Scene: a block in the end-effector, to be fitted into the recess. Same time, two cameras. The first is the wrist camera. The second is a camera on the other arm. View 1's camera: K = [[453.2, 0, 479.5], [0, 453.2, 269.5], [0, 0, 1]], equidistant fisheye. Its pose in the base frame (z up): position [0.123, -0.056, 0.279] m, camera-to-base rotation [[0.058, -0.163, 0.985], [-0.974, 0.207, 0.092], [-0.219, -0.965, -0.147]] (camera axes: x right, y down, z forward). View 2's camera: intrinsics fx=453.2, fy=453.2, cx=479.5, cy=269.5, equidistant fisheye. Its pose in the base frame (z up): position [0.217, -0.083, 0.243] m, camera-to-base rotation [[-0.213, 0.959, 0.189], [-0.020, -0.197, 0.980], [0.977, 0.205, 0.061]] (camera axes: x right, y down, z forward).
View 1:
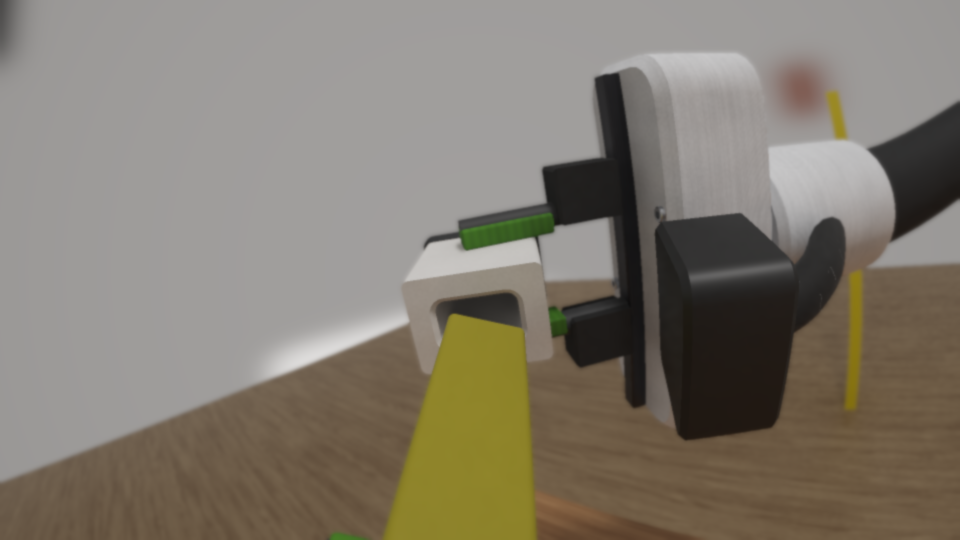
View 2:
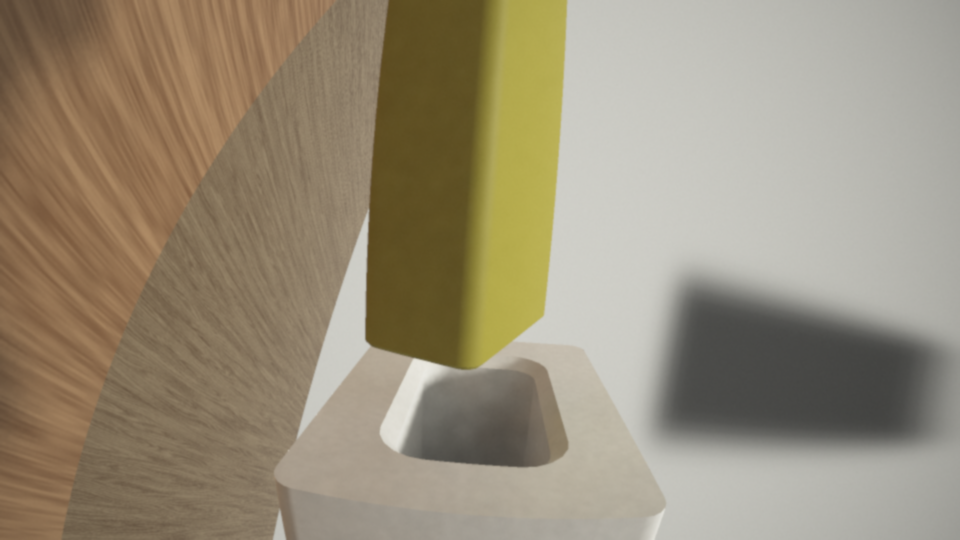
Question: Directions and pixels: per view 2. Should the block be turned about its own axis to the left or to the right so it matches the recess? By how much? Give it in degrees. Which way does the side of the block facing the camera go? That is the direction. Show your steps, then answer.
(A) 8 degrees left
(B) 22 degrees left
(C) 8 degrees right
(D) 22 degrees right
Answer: Across its leading end, its midline runs from (418, 319) to (518, 339)
Matched to the recess, that would run from (411, 324) to (521, 333)
So it's rolled about 22° to the left
So: D
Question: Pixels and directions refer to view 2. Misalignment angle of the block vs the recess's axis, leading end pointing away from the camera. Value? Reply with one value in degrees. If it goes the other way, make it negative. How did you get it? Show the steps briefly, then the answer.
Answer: If it were straight, the block would be seen about 73° from end-on
It's seen about 73° from end-on
Its tail end leans 73 - 73 = 0°
So: 0
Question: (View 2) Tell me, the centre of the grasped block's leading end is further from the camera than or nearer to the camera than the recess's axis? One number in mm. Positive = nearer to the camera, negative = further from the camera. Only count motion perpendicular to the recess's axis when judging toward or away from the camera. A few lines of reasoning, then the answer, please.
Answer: View 2: leading end at (466, 329), recess at (477, 395)
View 1: leading end at (483, 338), recess at (478, 321)
Let g be the gap along the axis, d the offset away from view 2's camera, and s the offset to the right in view 2
s ≈ -1.6 mm
In view 2 it looks 6.0 mm out along the axis: 0.9 g + 0.43 d + 0.01 s = 6.0
In view 1 it looks 1.9 mm across the axis (right is positive): -0.95 d - 0.32 s = 1.9
Solving: g = 7.4 mm, d = -1.5 mm
So: 1.5
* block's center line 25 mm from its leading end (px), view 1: (477, 393)
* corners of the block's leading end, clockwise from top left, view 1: (449, 312), (526, 328), (516, 363), (442, 348)
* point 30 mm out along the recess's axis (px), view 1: (469, 382)
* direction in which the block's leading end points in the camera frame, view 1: [0.06, -0.30, 0.95]
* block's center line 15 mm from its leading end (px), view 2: (478, 163)
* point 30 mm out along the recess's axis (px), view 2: (501, 84)
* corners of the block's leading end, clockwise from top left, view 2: (357, 344), (461, 301), (547, 316), (474, 375)
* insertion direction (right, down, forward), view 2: [-0.07, 0.98, 0.16]
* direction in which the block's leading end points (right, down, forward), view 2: [-0.07, 0.98, 0.16]
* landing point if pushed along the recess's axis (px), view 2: (461, 400)
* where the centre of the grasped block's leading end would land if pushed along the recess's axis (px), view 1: (485, 326)
